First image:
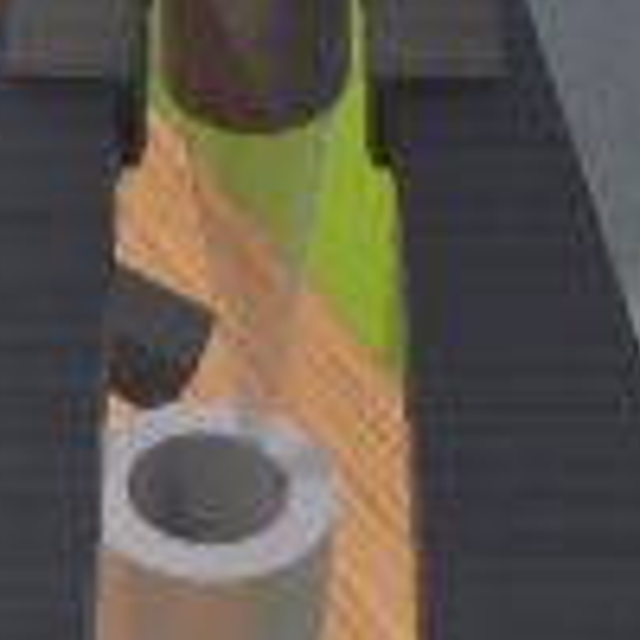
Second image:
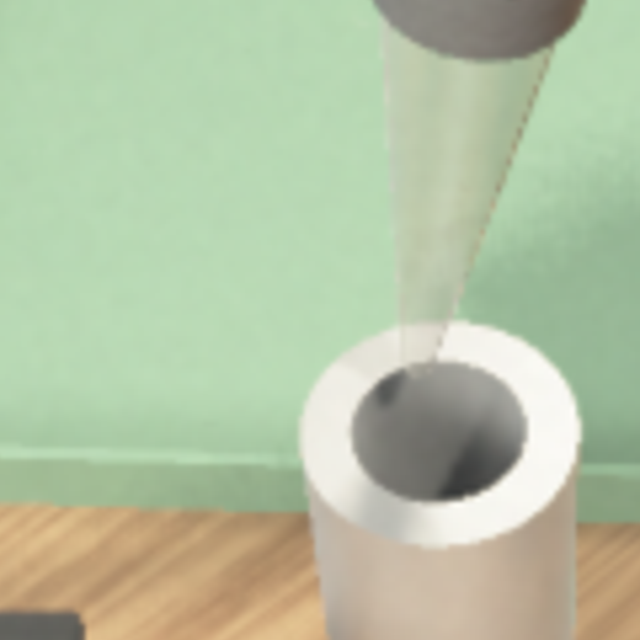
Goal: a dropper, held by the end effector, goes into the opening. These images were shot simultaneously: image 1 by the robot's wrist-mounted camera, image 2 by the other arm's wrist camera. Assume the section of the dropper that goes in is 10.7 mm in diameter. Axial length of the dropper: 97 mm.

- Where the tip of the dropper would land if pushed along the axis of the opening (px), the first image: (253, 483)
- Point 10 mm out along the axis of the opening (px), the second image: (433, 336)
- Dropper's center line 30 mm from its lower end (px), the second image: (465, 51)
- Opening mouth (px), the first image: (208, 487)
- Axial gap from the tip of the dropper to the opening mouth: 3.3 mm
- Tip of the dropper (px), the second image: (416, 364)
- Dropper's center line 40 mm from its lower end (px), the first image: (255, 20)
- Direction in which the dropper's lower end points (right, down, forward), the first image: [0.00, 0.81, 0.58]

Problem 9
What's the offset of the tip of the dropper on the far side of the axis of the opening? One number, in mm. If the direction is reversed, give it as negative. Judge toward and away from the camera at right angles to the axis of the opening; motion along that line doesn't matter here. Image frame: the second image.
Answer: 3.1

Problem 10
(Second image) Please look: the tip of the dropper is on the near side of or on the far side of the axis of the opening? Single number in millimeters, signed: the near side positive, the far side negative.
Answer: -3.1

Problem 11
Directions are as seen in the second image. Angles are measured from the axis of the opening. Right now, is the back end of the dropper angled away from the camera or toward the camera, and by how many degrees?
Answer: Toward the camera, 2 degrees

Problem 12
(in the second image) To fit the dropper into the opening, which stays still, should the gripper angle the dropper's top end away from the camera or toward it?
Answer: Angle the top end 2 degrees away from the camera.
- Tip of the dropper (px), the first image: (255, 448)
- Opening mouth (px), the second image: (439, 430)

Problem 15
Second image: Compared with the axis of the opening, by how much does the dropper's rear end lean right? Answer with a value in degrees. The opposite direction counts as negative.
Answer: 8

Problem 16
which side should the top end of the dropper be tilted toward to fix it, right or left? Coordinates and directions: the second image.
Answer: left
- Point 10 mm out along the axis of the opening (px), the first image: (215, 379)
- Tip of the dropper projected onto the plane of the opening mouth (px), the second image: (418, 395)
